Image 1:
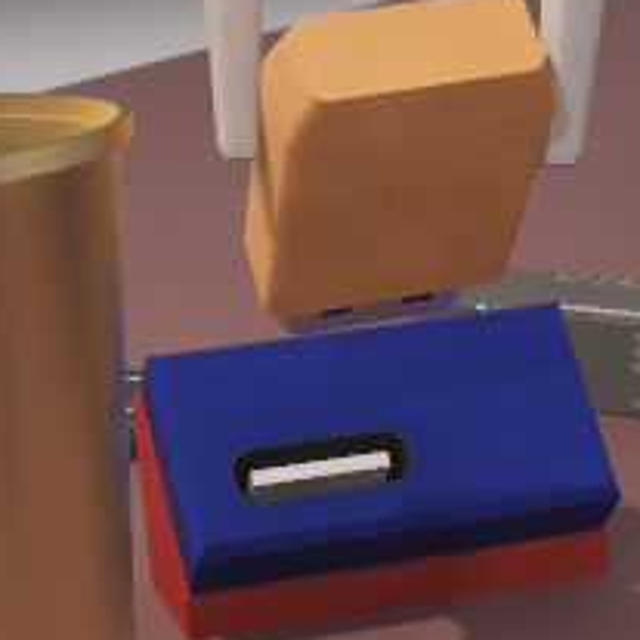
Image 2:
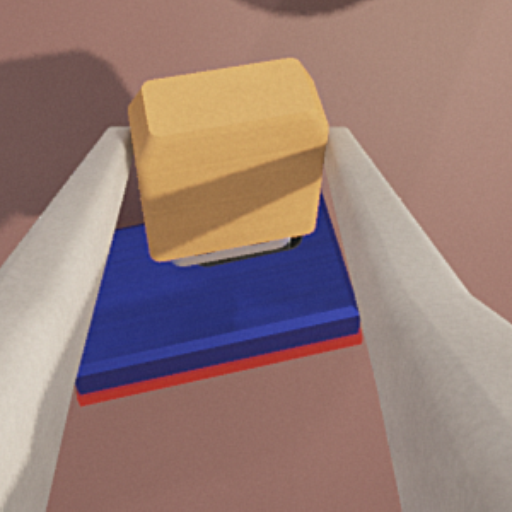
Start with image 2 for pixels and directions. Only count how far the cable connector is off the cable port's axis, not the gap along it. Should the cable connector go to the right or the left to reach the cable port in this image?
The right
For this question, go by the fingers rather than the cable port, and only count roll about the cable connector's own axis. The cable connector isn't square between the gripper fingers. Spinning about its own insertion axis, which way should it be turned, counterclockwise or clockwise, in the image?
clockwise
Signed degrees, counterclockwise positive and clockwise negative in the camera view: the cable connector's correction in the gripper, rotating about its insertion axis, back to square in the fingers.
-12°
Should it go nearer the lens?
No
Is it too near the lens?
Yes
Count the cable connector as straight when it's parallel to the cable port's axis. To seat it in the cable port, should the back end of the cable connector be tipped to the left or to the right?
left
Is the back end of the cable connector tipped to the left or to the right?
right
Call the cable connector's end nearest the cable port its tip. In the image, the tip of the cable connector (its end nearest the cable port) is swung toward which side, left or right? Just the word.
left
